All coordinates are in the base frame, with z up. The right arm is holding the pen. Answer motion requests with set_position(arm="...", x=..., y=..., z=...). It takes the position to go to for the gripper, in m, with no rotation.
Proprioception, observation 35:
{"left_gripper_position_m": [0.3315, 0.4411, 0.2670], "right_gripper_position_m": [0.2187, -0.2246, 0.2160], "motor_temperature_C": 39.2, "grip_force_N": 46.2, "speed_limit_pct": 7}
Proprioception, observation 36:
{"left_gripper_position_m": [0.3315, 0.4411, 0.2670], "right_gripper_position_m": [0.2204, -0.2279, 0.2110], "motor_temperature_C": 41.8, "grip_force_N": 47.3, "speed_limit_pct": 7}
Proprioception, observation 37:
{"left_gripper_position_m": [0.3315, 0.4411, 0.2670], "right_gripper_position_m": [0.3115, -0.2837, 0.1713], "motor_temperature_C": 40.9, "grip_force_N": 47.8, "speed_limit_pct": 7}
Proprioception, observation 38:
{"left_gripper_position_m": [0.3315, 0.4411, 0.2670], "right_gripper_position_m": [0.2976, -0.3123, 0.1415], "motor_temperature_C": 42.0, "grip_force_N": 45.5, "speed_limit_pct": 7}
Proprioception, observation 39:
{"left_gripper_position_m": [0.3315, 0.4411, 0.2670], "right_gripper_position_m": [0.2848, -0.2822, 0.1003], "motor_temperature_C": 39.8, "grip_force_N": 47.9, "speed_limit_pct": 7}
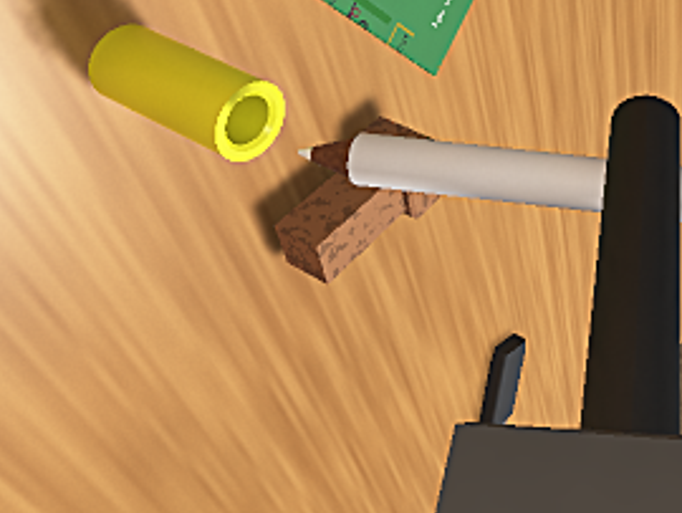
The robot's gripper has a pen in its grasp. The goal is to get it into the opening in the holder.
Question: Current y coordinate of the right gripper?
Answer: -0.2822 m

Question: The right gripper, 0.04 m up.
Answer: set_position(arm="right", x=0.2848, y=-0.2822, z=0.1403)
